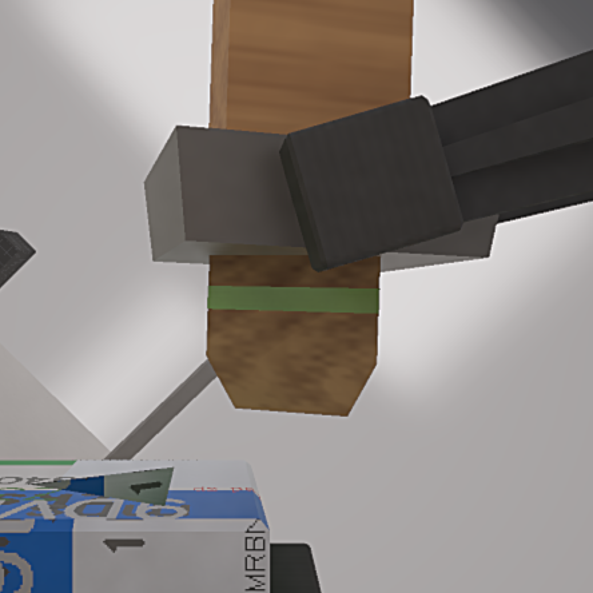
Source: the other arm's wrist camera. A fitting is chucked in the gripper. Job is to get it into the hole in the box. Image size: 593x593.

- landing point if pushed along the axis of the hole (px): (296, 484)
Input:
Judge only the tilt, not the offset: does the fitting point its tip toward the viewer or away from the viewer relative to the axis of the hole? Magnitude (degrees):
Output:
0°
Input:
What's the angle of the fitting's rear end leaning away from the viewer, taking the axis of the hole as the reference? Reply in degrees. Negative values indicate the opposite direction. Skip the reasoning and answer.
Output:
0
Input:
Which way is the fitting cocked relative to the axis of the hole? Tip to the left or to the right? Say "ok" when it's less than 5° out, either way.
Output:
ok
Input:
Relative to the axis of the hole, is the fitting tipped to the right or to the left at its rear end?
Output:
right
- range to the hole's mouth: 10.4 cm
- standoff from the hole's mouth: 10.9 mm
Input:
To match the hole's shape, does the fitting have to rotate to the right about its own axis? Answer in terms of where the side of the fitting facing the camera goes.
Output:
no
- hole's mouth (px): (122, 484)
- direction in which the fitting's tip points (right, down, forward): [-0.03, 1.00, 0.00]
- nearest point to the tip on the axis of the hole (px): (122, 408)
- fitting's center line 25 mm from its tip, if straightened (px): (296, 236)
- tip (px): (296, 408)
